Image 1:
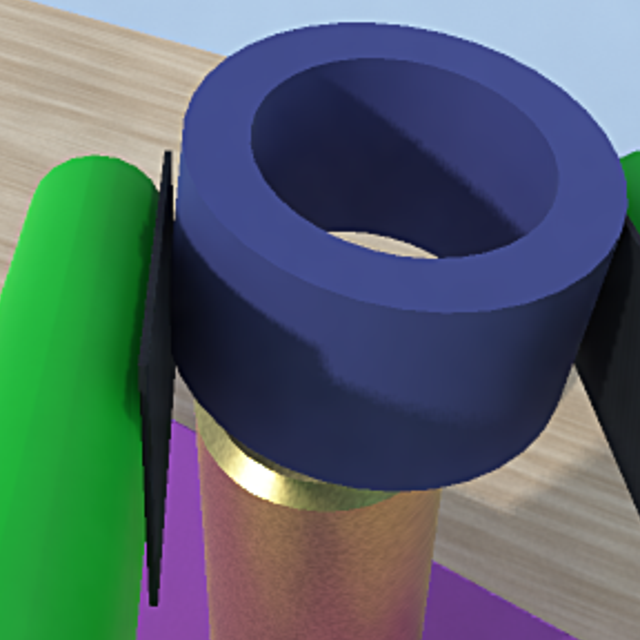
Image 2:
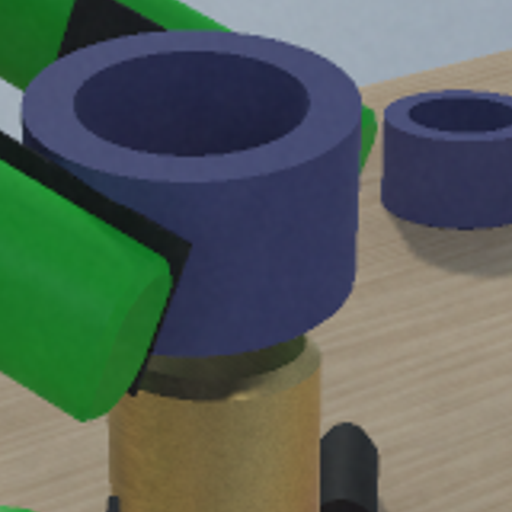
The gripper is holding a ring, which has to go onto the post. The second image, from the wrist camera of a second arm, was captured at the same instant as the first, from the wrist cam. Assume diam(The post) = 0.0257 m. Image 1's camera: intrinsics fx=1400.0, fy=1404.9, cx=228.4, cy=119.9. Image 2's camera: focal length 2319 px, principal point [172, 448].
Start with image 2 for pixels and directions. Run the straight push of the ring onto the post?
No. Swing the ring's upper end 8° further from the camera, pivoting on its leading end. Shift the ring 2 mm to the right and 3 mm further from the camera. Then slide it straight on.
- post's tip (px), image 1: [322, 387]
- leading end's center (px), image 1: [364, 327]
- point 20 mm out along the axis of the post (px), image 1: [327, 250]
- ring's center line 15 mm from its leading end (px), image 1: [391, 208]
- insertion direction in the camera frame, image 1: [0.03, 0.74, 0.67]
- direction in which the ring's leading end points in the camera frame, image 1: [-0.10, 0.78, 0.62]
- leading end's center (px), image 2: [192, 271]
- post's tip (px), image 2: [213, 340]
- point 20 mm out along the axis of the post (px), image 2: [212, 181]
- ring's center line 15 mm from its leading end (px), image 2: [191, 155]
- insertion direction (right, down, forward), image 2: [0.01, 0.89, 0.45]
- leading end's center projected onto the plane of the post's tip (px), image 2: [193, 351]
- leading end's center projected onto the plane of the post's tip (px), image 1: [360, 392]
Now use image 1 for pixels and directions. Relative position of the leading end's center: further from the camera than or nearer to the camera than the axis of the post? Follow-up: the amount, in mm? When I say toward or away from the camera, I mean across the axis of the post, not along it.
0 mm
